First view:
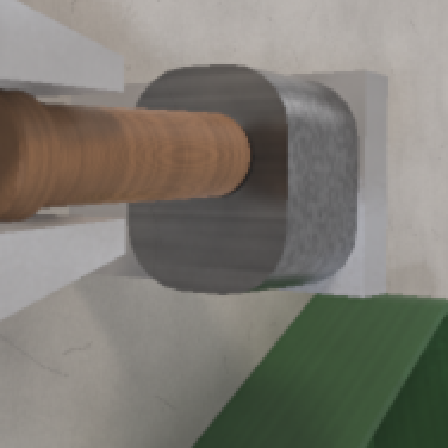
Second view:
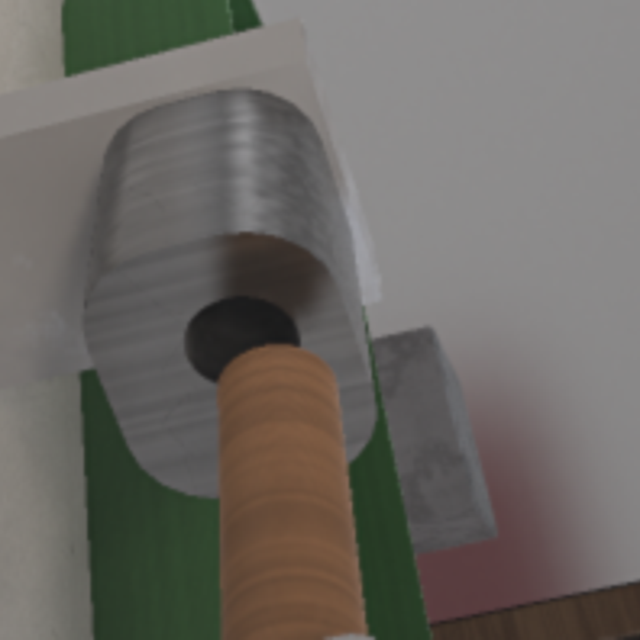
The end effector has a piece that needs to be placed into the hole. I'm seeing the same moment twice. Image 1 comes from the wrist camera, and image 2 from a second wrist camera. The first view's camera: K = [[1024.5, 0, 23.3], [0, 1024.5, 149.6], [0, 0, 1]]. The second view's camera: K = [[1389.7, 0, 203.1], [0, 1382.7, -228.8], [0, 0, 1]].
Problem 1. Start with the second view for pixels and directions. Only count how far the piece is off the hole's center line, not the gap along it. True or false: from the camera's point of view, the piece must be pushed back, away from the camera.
True
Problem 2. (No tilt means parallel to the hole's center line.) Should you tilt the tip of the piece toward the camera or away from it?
away
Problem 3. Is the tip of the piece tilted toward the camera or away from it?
toward
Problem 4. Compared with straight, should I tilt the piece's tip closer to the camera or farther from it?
Farther from the camera.
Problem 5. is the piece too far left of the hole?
no
